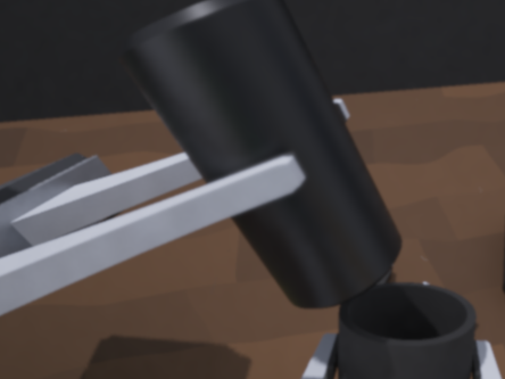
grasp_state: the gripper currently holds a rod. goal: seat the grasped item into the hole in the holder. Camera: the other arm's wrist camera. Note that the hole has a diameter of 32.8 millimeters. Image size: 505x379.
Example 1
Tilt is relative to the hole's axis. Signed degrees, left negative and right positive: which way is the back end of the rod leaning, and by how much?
-26°
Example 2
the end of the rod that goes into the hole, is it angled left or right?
right
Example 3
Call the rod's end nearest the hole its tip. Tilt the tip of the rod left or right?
Left
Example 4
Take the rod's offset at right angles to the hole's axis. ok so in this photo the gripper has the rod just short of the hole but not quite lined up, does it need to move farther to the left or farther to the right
farther to the right
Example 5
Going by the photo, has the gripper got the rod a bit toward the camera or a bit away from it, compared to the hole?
A bit toward the camera, 3.3 mm.
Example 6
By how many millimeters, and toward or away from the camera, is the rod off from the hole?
3.3 mm toward the camera.
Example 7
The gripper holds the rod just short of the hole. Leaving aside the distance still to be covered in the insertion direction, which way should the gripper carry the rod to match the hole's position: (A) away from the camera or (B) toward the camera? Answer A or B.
A
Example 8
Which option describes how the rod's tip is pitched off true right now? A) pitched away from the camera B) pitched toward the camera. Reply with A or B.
A
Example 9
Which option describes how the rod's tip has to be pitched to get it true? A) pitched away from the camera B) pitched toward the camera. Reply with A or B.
B
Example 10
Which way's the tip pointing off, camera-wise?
Away from the camera.
